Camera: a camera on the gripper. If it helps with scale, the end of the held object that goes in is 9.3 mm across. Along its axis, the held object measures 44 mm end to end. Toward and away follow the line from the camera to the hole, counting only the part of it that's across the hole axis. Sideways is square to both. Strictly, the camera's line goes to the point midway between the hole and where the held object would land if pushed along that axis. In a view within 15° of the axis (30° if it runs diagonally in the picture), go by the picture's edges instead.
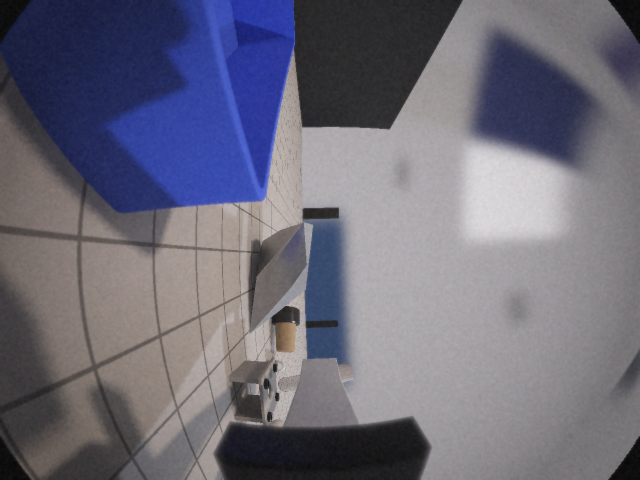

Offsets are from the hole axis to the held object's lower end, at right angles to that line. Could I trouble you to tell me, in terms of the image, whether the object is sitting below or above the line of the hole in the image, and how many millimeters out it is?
Above, 2.6 mm

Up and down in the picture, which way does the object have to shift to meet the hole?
Down

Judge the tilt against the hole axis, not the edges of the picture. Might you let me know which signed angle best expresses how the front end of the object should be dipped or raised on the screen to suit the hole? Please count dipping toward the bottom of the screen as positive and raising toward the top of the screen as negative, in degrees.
-11°

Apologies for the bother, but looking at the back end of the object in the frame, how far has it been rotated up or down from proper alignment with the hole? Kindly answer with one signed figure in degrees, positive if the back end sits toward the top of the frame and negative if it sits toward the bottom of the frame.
+11°

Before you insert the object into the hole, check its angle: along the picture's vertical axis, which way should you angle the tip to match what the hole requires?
Up
